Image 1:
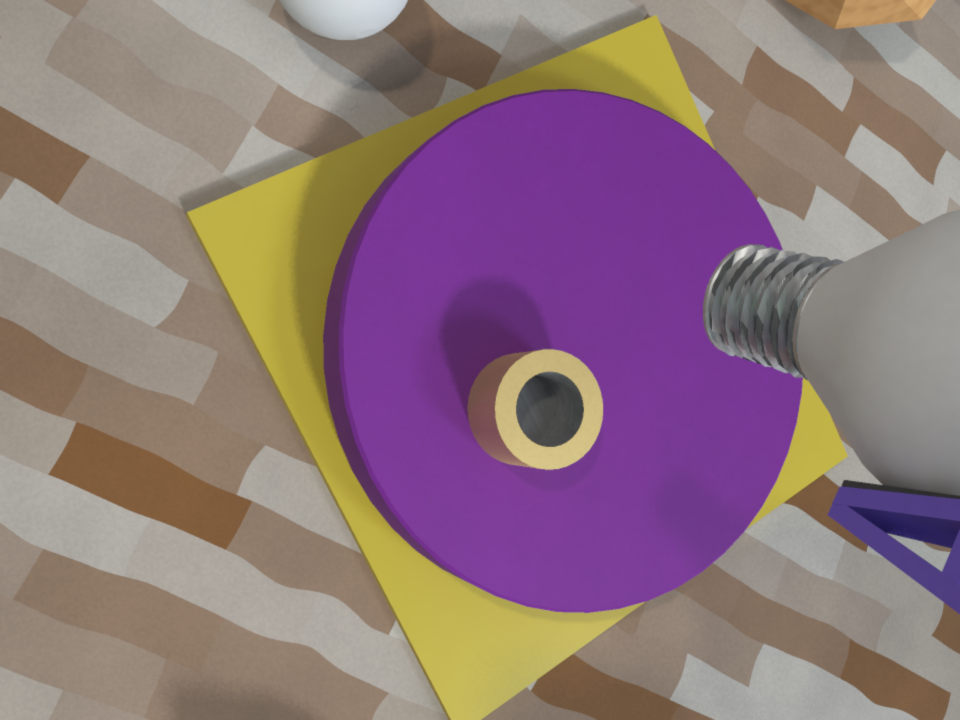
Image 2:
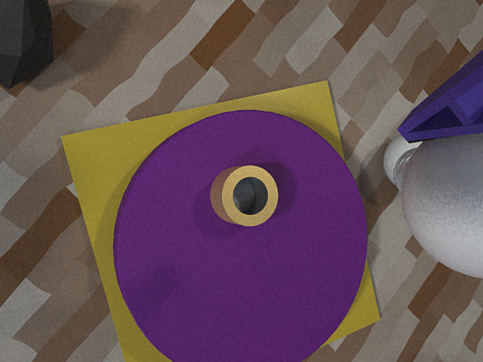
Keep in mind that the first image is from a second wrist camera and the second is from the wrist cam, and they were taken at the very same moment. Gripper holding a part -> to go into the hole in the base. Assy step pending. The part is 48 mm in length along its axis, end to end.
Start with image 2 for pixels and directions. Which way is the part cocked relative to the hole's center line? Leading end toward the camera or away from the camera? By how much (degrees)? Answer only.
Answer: Away, 20 degrees
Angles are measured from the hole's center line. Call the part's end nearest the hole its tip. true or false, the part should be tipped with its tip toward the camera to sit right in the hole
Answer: true
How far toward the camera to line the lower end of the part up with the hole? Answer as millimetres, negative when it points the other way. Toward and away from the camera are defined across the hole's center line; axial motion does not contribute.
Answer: 16
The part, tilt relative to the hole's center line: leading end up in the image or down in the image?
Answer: Up
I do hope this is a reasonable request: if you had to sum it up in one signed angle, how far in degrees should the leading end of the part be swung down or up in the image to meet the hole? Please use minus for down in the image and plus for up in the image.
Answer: -9°
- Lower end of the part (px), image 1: [739, 298]
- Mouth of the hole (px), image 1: [550, 409]
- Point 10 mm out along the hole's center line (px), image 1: [573, 409]
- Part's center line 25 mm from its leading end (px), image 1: [933, 349]
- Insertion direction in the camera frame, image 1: [-0.37, 0.05, 0.93]
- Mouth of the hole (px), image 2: [250, 195]
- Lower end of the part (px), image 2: [418, 173]
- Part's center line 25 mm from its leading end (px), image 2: [469, 188]
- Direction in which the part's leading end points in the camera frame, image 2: [-0.03, -0.16, 0.99]
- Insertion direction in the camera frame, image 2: [-0.37, -0.01, 0.93]
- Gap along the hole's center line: 74 mm
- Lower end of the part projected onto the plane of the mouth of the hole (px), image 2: [286, 177]
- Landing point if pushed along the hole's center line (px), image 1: [500, 339]
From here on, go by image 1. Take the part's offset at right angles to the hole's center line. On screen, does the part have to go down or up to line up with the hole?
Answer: Down
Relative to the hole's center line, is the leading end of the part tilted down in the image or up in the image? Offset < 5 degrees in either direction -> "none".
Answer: Up
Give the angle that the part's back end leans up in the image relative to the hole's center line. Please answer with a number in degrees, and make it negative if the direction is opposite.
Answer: -18
